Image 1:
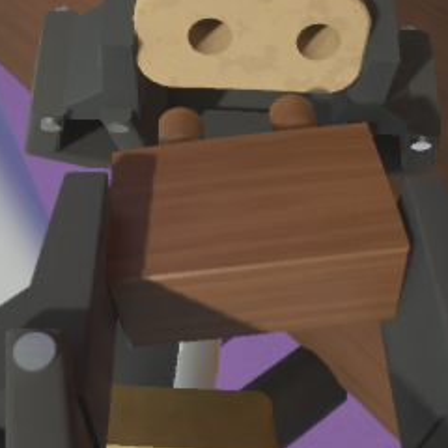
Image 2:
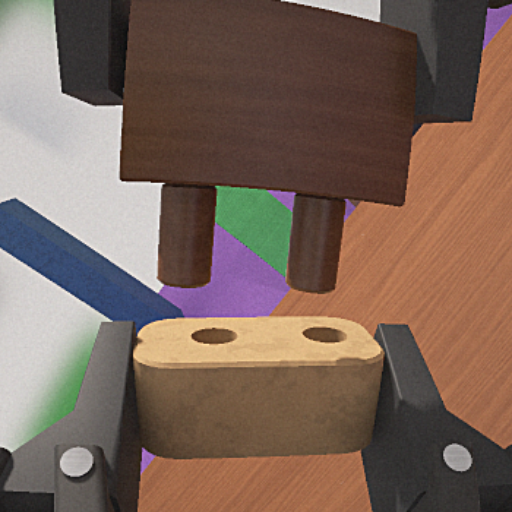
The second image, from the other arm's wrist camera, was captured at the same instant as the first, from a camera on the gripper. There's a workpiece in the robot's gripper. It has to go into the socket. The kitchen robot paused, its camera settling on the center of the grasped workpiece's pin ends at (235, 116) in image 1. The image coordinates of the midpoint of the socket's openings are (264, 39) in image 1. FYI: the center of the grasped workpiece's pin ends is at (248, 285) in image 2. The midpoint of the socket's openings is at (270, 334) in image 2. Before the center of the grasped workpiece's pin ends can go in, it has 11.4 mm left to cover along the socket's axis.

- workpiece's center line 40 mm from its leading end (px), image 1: (260, 298)
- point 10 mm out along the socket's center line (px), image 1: (267, 71)
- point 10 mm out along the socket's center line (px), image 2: (272, 279)
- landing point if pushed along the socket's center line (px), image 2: (247, 355)
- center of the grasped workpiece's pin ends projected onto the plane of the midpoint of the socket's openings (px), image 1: (234, 78)

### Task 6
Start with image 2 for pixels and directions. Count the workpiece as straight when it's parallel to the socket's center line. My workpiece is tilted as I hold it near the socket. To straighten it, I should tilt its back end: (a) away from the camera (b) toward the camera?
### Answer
b

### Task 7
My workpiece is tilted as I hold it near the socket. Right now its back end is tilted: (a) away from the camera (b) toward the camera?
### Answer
a

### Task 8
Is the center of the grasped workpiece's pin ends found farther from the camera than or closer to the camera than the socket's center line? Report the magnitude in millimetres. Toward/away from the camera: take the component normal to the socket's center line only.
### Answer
closer, 9.7 mm

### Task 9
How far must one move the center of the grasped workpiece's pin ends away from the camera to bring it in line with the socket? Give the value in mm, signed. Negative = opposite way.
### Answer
9.7

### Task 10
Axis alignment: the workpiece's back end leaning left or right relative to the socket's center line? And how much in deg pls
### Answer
right, 4°

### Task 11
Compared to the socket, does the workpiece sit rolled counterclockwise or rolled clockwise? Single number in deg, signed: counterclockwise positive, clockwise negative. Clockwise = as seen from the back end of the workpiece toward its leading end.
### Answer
8

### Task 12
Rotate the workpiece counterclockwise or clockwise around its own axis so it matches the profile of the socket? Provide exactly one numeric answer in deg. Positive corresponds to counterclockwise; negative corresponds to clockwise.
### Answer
-8

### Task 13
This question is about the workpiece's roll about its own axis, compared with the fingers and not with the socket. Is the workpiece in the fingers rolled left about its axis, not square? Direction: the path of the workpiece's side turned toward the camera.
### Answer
no

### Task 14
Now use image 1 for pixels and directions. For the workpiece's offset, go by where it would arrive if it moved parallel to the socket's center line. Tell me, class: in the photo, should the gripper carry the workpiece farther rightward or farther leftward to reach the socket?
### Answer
It should carry it farther rightward.

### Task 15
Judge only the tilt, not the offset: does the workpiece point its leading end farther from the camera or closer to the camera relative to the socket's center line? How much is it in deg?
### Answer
farther, 2°

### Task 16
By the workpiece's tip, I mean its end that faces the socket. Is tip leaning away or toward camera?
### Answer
away
